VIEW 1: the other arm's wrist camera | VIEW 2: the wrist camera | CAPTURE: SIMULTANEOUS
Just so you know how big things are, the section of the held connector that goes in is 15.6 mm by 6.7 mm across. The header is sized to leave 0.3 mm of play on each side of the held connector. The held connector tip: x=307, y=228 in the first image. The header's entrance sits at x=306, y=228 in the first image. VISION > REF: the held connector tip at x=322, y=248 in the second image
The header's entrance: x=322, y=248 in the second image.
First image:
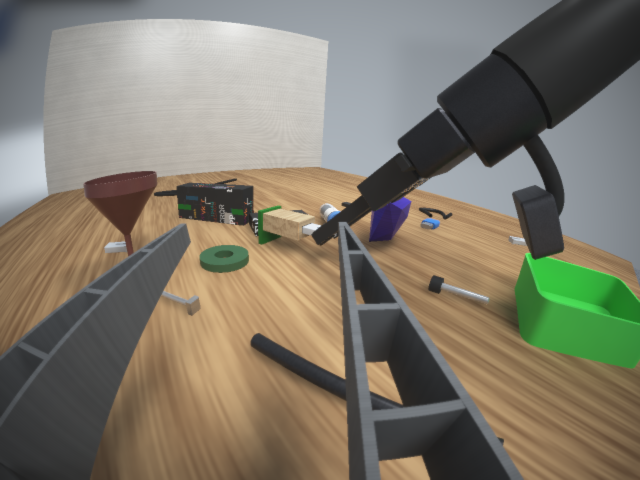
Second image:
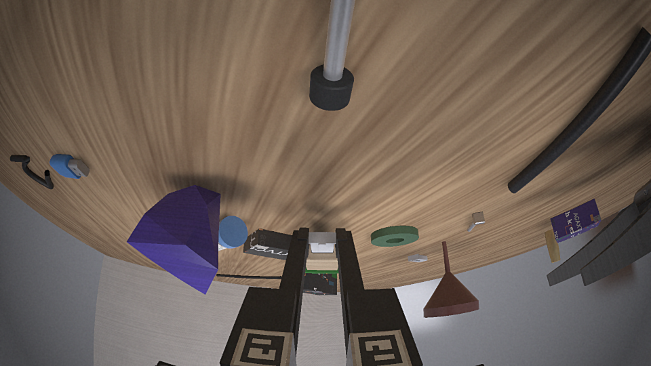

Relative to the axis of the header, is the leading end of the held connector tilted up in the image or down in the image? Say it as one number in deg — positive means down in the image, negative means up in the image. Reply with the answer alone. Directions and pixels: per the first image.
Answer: 0
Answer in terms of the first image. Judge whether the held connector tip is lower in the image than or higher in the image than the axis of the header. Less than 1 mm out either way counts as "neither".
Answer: neither
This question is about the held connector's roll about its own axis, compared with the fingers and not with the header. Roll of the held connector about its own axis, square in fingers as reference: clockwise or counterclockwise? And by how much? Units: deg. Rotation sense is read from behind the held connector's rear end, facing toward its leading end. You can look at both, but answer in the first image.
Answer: 0°
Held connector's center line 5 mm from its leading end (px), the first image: x=311, y=229
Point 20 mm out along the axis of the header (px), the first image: x=324, y=232
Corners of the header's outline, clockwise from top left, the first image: x=302, y=226, x=311, y=222, x=311, y=229, x=301, y=233
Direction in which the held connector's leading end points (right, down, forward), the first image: [-0.85, -0.22, 0.48]
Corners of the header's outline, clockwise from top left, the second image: x=311, y=243, x=333, y=243, x=333, y=253, x=311, y=252
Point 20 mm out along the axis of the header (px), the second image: x=322, y=241
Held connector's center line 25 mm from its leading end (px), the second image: x=322, y=239
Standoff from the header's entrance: 0 mm
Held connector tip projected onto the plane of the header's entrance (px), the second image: x=322, y=248
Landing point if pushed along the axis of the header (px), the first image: x=306, y=228
